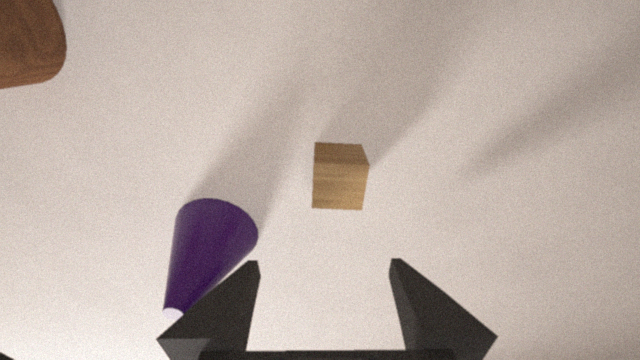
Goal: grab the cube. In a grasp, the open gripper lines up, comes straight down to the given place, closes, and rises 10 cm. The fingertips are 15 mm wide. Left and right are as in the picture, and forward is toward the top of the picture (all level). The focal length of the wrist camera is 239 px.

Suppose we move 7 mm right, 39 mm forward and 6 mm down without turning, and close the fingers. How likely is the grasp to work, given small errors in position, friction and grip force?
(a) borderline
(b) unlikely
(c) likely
c

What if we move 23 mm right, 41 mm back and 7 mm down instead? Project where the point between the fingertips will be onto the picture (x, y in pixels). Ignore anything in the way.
[356, 298]

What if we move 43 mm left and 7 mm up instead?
[247, 276]

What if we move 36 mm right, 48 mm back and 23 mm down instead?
[370, 285]
